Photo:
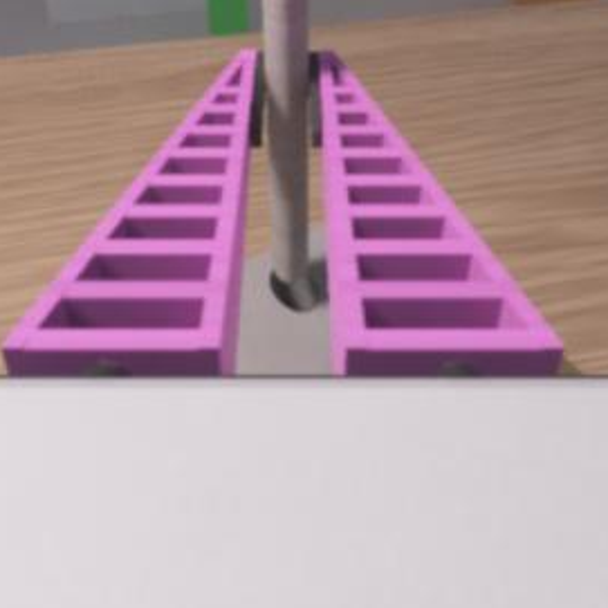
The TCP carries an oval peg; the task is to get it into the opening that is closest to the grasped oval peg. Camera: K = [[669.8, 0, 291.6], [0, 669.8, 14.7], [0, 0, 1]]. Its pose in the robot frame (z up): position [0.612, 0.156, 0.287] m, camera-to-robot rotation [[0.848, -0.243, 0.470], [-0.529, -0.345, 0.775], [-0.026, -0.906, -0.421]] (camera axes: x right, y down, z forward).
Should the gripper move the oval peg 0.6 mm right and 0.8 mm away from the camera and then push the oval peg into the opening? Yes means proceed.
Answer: No. Swing the oval peg's upper end 2 degrees away from the camera, pivoting on its tip. Roll it 32 degrees counterclockwise, as seen from its upper end. Then make that move, and guide it straight in.
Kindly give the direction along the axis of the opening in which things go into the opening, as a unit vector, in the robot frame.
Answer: [0.00, 0.00, -1.00]
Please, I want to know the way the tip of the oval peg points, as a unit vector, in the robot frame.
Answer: [0.01, 0.04, -1.00]
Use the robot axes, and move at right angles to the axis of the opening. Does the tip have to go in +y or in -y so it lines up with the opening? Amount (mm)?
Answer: 0.3 mm +y
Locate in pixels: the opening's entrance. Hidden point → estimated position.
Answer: [294, 287]
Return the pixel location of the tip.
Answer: [290, 258]
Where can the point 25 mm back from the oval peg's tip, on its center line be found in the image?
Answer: [289, 177]
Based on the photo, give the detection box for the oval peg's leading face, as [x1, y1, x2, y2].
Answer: [272, 235, 308, 282]
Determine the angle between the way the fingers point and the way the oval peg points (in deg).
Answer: 90
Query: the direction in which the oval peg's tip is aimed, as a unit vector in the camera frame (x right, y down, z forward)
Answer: [0.01, 0.89, 0.45]
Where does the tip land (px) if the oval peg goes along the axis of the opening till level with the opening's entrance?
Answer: [291, 290]
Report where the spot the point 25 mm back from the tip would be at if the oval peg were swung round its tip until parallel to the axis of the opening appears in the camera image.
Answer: [287, 175]
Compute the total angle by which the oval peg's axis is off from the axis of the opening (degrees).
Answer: 2
